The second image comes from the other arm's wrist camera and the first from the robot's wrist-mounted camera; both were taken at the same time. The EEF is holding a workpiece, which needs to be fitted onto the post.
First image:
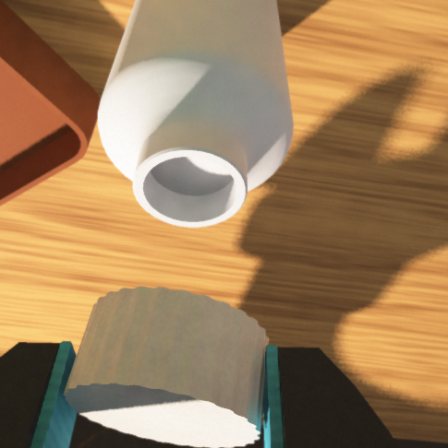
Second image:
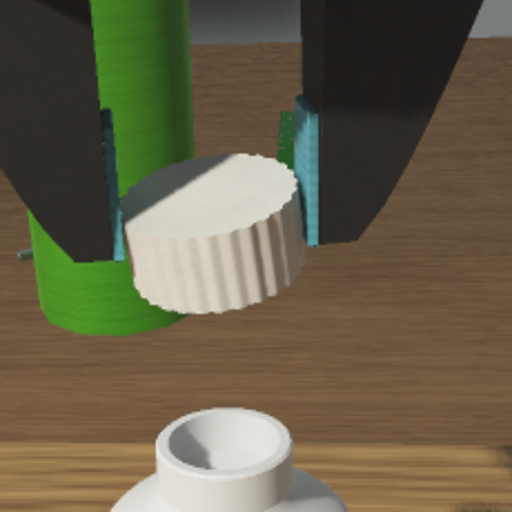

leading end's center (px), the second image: (219, 266)
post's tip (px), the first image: (190, 191)
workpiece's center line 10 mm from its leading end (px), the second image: (211, 217)
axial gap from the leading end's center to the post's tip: 35.6 mm

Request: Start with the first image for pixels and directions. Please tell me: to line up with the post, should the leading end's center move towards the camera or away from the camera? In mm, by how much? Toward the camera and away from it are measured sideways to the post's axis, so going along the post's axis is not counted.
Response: away, 2.0 mm
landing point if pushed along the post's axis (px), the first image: (193, 185)
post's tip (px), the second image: (224, 440)
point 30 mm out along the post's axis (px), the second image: (217, 299)

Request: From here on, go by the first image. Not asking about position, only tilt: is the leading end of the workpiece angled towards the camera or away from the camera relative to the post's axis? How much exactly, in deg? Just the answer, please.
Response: towards, 8 deg

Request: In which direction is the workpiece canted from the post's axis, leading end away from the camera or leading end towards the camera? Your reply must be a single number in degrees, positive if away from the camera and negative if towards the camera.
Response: -8
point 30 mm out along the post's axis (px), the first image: (178, 306)
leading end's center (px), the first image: (180, 329)
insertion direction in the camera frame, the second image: [0.04, 0.87, 0.50]
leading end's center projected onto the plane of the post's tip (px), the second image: (226, 434)
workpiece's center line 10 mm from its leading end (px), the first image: (167, 388)

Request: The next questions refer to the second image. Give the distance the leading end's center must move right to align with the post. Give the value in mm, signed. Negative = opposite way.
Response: -0.6

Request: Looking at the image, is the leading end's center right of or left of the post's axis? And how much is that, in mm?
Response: right, 0.6 mm
